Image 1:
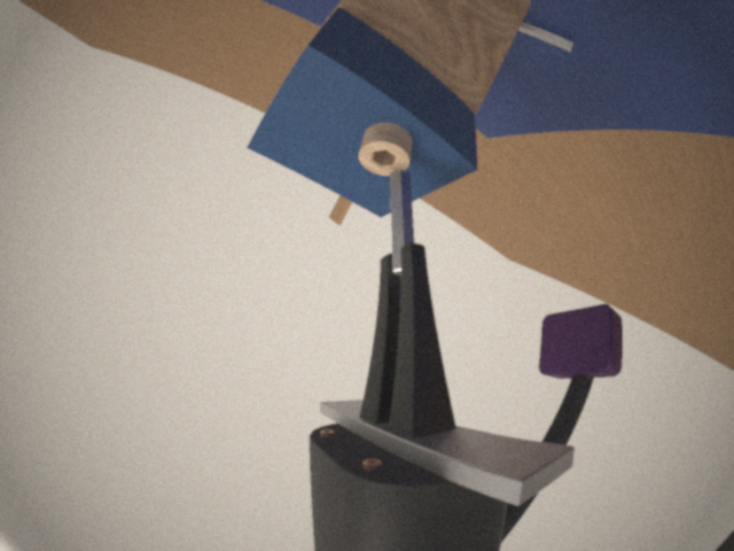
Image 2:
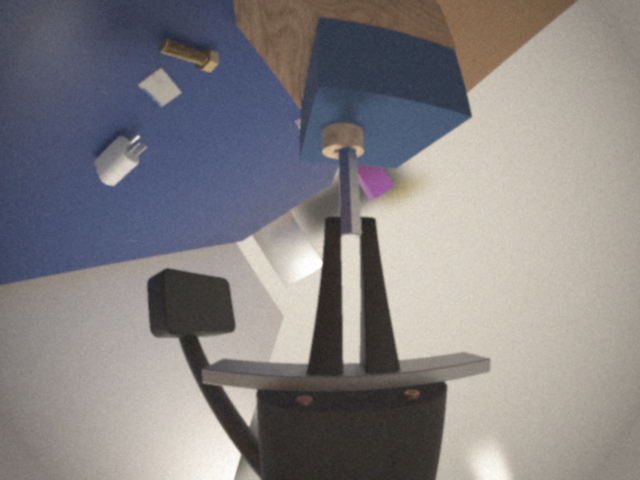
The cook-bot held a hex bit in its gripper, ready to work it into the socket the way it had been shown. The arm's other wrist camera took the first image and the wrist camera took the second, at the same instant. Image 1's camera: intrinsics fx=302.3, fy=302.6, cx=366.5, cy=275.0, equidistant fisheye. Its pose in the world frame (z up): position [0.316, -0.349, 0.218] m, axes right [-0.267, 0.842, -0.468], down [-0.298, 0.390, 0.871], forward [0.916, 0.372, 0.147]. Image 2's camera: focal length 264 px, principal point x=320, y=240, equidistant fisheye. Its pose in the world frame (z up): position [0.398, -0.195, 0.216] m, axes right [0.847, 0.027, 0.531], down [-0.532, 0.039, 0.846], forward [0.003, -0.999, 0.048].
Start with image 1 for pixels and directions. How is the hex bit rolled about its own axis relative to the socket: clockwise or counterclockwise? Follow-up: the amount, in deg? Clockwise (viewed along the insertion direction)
9 degrees counterclockwise

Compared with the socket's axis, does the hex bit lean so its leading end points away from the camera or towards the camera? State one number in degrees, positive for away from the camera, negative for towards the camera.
-5

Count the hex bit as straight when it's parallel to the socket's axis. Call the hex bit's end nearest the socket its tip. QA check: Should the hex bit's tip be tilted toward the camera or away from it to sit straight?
The tip should be tilted 5° away from the camera.

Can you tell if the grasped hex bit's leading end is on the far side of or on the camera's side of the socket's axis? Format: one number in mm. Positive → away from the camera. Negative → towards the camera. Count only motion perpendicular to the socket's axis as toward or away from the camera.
4.4

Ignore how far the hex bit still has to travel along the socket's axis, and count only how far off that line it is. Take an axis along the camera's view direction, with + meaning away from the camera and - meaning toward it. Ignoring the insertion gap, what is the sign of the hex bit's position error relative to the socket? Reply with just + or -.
+

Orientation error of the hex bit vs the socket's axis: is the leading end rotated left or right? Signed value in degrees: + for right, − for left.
-11

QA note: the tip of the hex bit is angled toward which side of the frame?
Left
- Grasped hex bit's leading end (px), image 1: x=399, y=175
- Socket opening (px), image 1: x=383, y=159
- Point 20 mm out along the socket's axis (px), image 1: x=375, y=200
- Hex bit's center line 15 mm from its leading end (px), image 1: x=401, y=208
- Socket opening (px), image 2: x=343, y=152
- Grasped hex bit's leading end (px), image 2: x=347, y=150
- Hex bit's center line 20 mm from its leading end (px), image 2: x=348, y=190
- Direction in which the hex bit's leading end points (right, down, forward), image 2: [0.00, -0.97, 0.25]
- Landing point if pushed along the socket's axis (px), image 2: x=346, y=145
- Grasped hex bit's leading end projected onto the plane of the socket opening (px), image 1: x=400, y=170
